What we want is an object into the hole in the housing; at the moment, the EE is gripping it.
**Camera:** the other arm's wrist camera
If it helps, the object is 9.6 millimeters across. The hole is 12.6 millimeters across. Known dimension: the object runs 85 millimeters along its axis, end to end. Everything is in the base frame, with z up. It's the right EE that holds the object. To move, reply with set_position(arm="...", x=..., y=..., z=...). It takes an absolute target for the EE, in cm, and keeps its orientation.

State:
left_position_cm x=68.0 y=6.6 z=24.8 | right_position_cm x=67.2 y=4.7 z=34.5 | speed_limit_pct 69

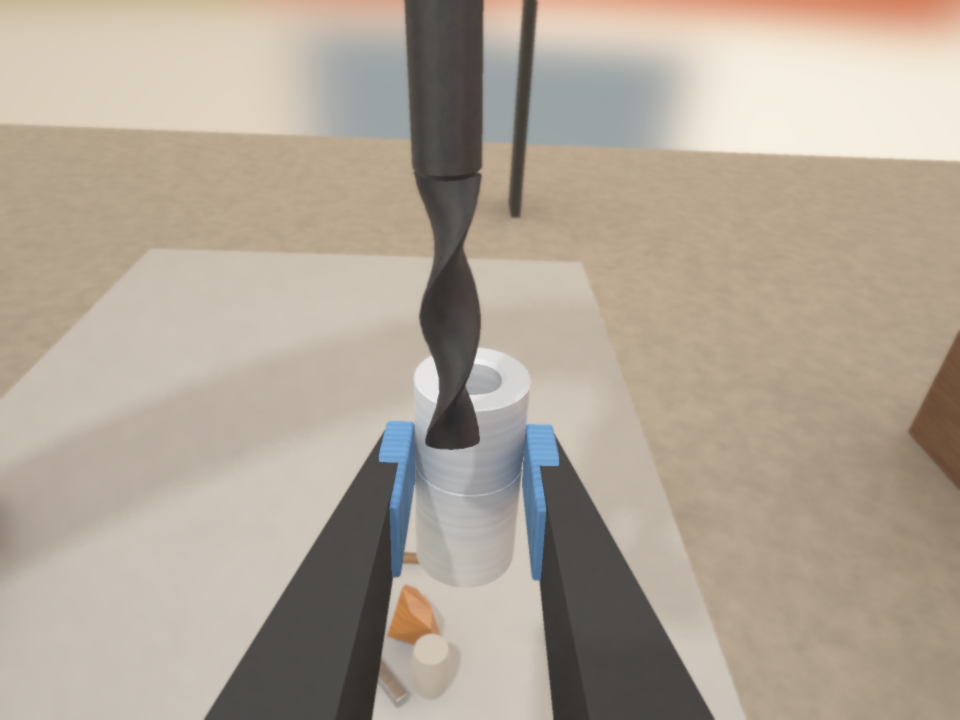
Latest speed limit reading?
69%

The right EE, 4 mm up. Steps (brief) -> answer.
Now at x=67.2 y=4.7 z=34.5
Move by x=0.0 y=0.0 z=0.4
x: 67.2 + 0.0 = 67.2
y: 4.7 + 0.0 = 4.7
z: 34.5 + 0.4 = 34.9
=> set_position(arm="right", x=67.2, y=4.7, z=34.9)
